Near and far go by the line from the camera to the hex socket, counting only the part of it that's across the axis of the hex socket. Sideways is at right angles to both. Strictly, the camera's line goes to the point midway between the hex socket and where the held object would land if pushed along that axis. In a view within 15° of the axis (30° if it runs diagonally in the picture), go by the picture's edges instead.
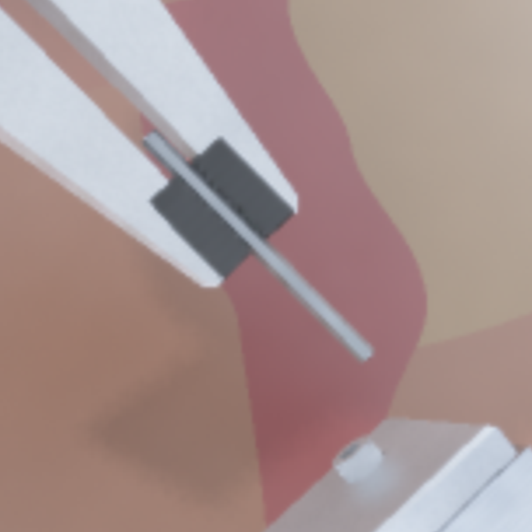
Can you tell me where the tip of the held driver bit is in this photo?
(368, 356)
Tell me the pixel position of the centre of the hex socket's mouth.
(350, 450)
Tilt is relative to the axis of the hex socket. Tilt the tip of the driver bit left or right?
Left
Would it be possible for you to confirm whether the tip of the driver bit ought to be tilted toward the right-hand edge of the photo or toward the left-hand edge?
It ought to be tilted toward the left-hand edge.
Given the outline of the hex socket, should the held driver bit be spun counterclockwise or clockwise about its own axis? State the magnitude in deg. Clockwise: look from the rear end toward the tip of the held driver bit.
Hard to tell from this view: somewhere between 41° clockwise and 40° counterclockwise. I'd look again from closer, or from another side.
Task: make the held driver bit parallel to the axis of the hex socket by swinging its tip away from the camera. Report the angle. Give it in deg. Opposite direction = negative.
7
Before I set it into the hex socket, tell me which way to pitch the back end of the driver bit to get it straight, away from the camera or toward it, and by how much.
Toward the camera by 7°
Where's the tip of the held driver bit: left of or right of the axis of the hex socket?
Right
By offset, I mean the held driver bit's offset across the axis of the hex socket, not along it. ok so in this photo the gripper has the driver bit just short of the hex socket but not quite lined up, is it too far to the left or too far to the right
too far to the right
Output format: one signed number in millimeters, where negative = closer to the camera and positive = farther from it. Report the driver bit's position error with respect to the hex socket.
7
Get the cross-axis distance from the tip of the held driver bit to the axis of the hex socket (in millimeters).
13 mm
